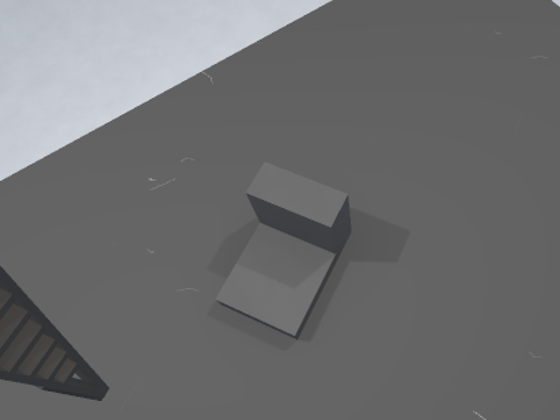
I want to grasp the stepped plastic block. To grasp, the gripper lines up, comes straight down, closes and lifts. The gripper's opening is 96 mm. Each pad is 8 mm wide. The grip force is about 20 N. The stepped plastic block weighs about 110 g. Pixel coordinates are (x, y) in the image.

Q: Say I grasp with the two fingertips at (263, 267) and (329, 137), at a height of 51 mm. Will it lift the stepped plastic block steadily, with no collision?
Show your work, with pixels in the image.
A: Way in: clear.
The fingers overlap it by 5 mm from their tips.
Width at the pads: 23 mm
Once gripped, the pads press on it head-on.
Weight: about 110 g
Center of mass: (293, 237), 13 mm horizontally from the middle of where it's gripped
The pads can hold that.
Answer: Yes.
